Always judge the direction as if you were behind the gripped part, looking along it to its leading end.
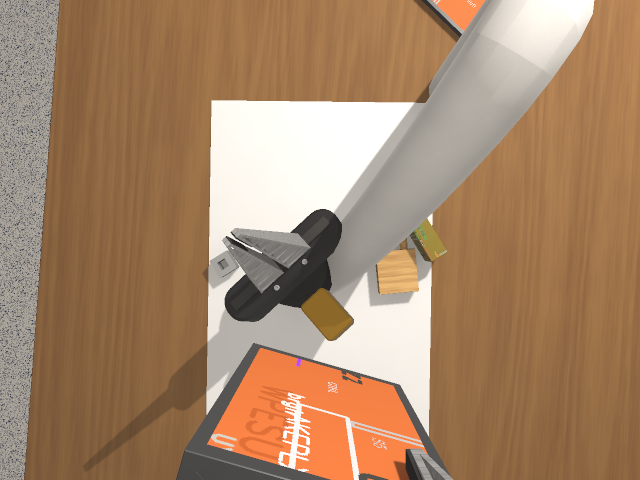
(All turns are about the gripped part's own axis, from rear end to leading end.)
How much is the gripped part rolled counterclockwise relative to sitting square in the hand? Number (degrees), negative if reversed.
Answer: -16
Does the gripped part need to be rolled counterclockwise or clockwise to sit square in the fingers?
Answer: counterclockwise
